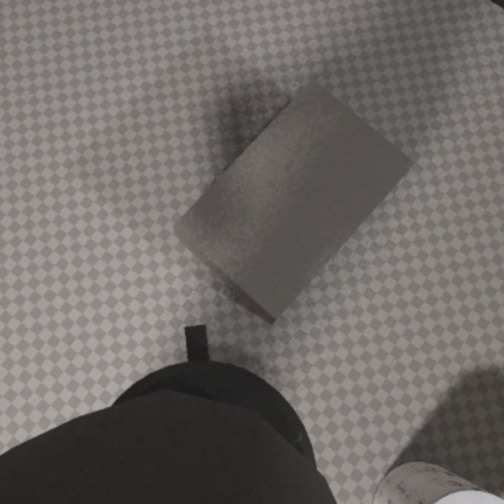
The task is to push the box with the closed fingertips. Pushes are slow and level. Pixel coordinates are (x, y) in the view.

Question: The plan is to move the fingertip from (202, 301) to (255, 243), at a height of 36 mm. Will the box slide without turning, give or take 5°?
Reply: Yes.
